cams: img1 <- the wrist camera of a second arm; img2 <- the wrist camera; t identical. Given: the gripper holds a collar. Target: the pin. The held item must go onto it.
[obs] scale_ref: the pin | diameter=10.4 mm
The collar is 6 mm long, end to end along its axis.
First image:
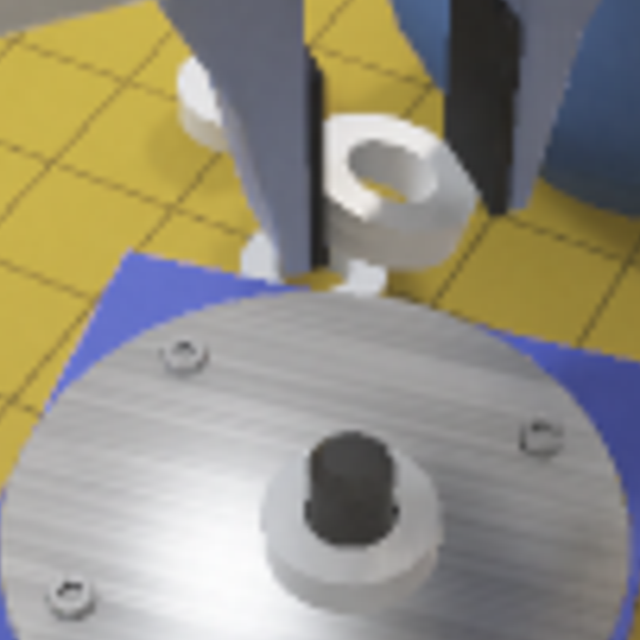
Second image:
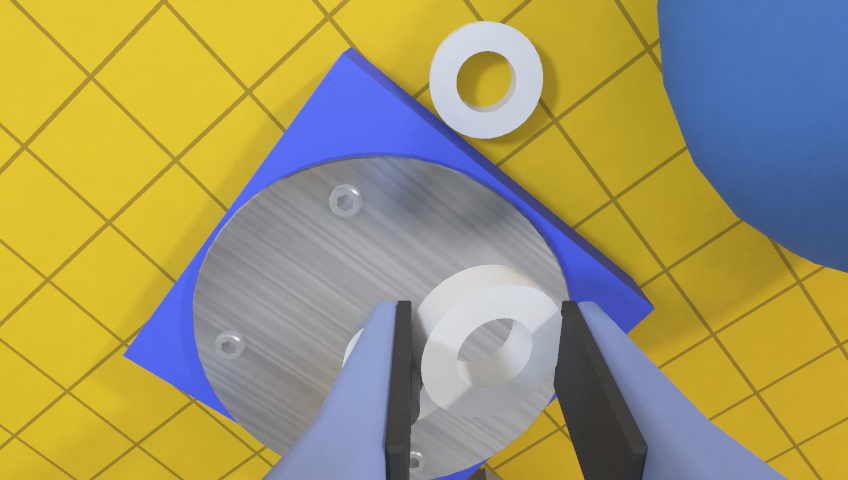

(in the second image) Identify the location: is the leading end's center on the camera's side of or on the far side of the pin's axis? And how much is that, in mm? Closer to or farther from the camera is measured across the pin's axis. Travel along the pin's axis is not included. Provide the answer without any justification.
Camera's side, 25.4 mm
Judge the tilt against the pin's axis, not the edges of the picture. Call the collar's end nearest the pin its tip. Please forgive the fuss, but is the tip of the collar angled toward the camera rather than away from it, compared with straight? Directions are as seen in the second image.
Yes
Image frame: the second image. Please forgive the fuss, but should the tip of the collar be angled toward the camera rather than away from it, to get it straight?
No
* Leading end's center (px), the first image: (375,211)
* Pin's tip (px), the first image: (351,455)
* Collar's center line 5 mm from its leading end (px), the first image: (388,179)
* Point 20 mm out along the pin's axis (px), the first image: (352,339)
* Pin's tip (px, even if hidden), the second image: (391,416)
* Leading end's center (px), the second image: (477,329)
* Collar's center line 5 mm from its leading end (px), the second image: (491,348)
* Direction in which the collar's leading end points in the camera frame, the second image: [-0.30, -0.40, 0.87]
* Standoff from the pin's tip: 11.5 mm
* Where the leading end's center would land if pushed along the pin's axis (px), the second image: (471,292)
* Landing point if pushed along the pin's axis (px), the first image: (374,277)
